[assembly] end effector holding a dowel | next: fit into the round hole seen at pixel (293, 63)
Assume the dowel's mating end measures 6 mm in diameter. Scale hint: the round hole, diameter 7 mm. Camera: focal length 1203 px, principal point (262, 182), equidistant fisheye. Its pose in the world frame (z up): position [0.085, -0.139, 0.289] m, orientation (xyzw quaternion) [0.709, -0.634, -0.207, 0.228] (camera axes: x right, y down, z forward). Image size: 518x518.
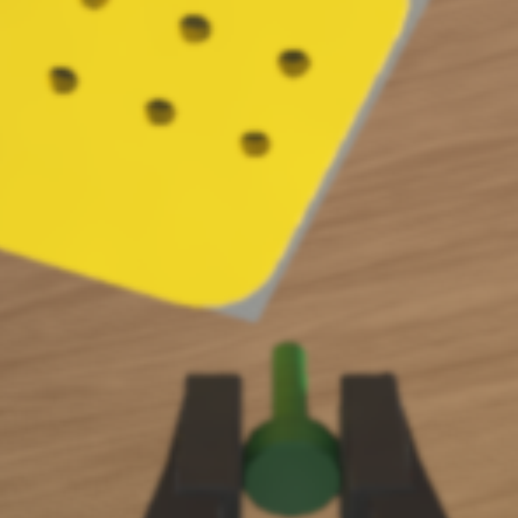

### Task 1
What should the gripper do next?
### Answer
Tilt the dowel's back end 10° away from the camera, pivoting on its leading end. Shift the dowel 2.3 mm right and 21.6 mm towards the camera. Then slide it straight in.
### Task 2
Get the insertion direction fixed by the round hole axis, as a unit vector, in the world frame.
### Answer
[0.00, 0.00, -1.00]
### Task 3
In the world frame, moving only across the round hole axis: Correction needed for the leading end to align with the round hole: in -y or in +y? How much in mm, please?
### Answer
+y, 0.9 mm
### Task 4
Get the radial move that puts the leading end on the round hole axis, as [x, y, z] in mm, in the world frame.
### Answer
[21.7, 0.9, 0.0]
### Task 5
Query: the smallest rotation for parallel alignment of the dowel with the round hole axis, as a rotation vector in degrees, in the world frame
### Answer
[1, -10, 0]
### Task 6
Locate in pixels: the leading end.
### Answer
(288, 355)
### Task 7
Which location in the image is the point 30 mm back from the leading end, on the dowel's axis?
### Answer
(291, 467)
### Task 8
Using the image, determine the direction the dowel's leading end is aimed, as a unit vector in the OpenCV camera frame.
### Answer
[0.00, -0.44, 0.90]
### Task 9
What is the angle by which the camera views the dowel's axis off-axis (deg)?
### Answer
34°
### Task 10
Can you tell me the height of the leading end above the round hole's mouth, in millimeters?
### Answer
60.7 mm
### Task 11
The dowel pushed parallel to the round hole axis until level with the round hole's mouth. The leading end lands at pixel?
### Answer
(284, 152)
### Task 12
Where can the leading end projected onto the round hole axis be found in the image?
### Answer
(299, 257)
